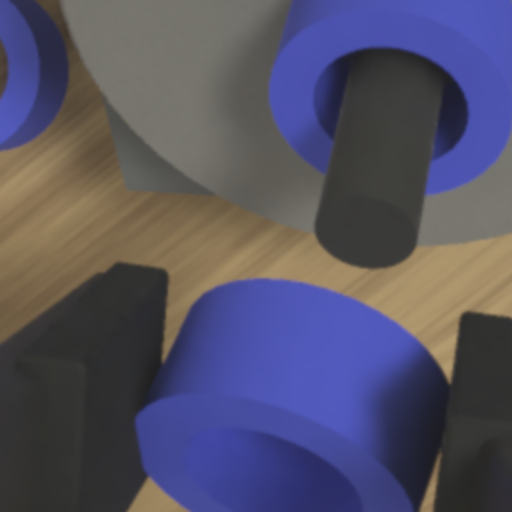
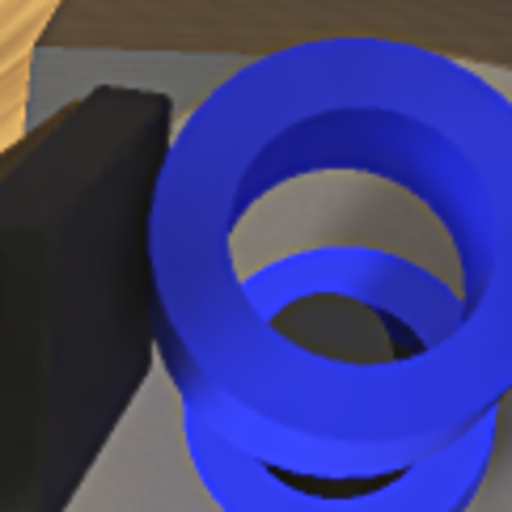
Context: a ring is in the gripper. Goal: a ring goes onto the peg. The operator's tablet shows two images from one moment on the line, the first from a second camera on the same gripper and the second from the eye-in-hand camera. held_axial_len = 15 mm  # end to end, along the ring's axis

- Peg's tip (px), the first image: (365, 233)
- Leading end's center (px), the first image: (318, 369)
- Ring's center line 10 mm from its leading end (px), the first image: (287, 446)
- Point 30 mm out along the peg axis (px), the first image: (322, 451)
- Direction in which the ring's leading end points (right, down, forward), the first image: [0.27, -0.76, 0.59]
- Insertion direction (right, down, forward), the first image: [0.10, -0.75, 0.65]
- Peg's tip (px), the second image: (323, 359)
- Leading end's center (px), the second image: (342, 286)
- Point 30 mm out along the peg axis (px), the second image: (292, 283)
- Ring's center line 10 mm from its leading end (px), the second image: (357, 250)
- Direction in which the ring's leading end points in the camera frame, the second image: [-0.22, 0.32, 0.92]
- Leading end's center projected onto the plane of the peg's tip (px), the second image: (356, 330)
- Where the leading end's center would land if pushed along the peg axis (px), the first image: (344, 248)

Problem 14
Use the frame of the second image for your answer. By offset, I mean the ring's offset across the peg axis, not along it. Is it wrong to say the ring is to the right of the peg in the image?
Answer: No

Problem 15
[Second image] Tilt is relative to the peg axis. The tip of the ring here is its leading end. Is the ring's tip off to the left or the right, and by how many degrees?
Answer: The left, 9.9°

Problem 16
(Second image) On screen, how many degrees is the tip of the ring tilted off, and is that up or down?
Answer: 2.9°, down

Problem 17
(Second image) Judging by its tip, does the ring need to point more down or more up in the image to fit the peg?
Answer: up

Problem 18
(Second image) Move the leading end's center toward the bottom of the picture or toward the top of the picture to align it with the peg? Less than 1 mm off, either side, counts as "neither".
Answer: Down

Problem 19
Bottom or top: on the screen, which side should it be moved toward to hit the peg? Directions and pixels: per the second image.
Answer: bottom

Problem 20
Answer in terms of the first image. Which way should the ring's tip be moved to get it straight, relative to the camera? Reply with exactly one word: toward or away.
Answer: away

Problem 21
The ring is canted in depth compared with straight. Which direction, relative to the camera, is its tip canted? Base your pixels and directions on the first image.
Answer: Toward the camera

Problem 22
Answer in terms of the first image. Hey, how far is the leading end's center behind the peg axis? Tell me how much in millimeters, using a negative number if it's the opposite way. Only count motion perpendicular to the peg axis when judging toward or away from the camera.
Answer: 3.1
